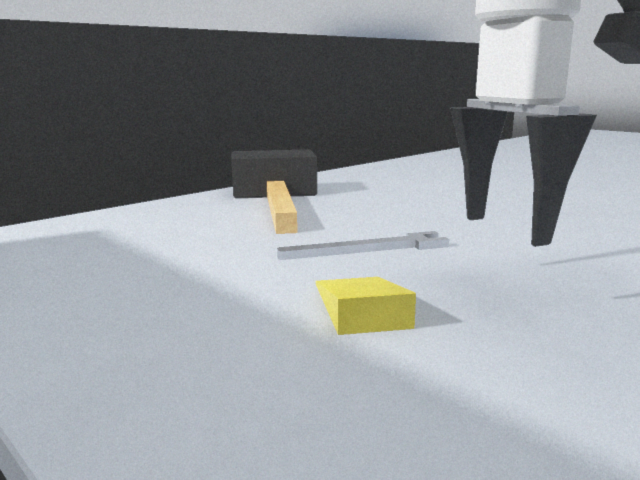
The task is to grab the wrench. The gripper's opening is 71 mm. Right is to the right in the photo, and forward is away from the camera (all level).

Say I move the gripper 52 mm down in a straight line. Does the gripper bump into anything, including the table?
Yes.
